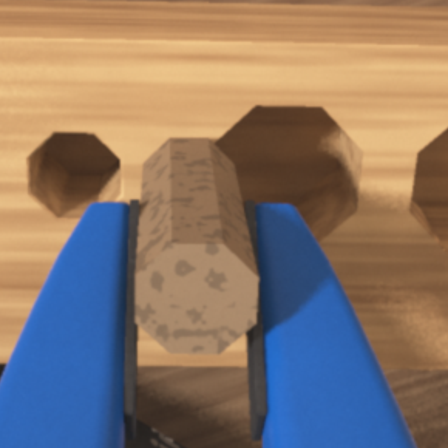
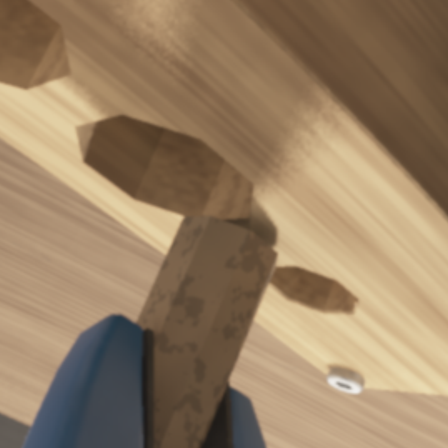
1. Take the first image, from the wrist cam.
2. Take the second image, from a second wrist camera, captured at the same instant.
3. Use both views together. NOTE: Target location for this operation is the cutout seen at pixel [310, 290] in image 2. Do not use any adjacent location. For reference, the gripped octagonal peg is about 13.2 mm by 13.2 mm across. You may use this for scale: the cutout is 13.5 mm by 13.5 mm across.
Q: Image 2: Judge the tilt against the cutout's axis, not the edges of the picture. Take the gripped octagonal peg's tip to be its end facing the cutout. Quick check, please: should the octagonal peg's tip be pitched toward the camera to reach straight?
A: No
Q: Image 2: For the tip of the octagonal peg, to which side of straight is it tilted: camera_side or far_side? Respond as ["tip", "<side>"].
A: ["tip", "camera_side"]
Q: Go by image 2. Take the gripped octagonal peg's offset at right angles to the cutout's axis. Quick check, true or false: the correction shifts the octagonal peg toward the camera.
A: False
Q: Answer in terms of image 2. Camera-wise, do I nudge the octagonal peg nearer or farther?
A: farther
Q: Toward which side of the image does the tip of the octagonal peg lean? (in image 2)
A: Right
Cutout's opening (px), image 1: [75, 177]
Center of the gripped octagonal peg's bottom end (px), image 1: [188, 181]
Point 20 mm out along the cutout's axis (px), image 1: [61, 232]
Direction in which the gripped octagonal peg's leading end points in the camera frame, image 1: [-0.01, -0.40, 0.92]
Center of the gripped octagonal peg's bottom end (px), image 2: [230, 242]
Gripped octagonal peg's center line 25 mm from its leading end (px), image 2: [156, 414]
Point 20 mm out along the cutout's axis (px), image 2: [264, 419]
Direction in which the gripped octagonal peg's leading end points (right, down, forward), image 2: [0.39, -0.91, 0.16]
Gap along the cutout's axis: 1.9 mm
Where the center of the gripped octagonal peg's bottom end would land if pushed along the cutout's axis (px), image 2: [234, 230]
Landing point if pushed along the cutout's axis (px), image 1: [187, 176]
